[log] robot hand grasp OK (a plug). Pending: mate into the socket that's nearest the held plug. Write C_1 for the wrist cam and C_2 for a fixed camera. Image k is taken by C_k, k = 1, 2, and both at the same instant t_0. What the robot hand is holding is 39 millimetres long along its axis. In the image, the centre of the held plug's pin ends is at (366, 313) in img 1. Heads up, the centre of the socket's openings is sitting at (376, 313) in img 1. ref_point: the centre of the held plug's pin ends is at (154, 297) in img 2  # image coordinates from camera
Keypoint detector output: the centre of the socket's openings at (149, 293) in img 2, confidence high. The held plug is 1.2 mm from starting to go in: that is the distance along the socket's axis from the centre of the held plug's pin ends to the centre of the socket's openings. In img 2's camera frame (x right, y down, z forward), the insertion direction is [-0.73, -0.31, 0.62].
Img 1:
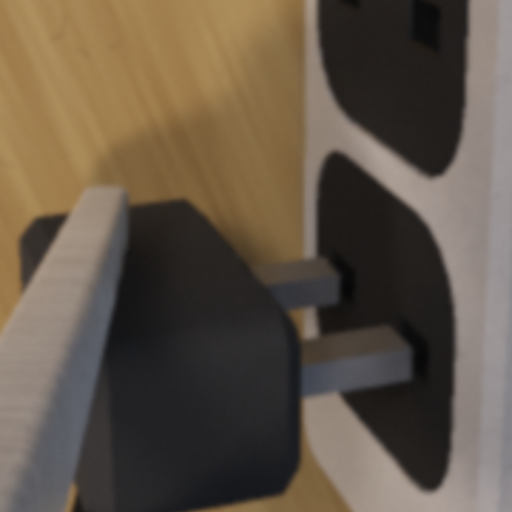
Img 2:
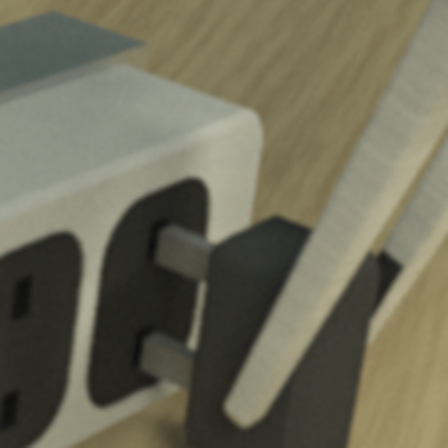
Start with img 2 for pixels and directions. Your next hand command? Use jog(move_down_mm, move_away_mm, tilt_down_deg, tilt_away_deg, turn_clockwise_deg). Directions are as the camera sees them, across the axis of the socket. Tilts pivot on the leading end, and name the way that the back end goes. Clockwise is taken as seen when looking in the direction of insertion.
jog(-0.2, 0.0, 0, 0, 0)
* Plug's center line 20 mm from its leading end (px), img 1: (211, 337)
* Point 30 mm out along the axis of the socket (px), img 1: (139, 350)
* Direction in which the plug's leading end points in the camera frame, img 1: [0.94, -0.10, 0.32]
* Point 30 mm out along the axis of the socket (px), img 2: (287, 353)
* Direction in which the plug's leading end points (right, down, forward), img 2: [-0.73, -0.31, 0.62]
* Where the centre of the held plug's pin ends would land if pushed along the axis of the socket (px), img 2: (149, 294)
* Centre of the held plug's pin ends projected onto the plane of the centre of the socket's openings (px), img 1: (375, 311)
